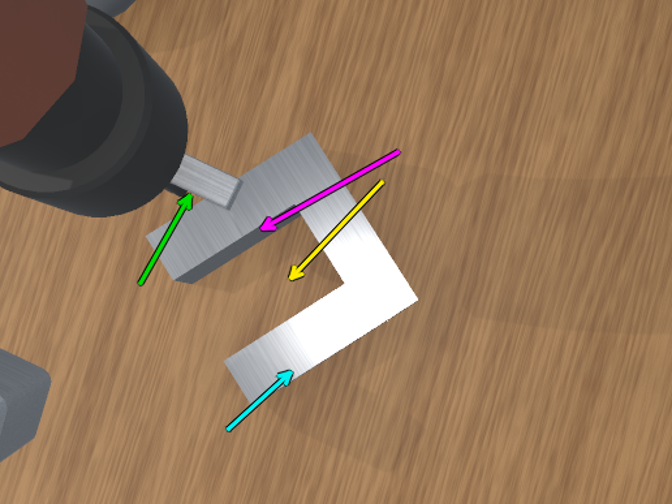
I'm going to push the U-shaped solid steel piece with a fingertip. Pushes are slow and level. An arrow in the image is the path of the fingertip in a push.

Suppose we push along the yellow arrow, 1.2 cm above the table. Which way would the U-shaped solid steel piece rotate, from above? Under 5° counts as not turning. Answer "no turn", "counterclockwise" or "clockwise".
no turn
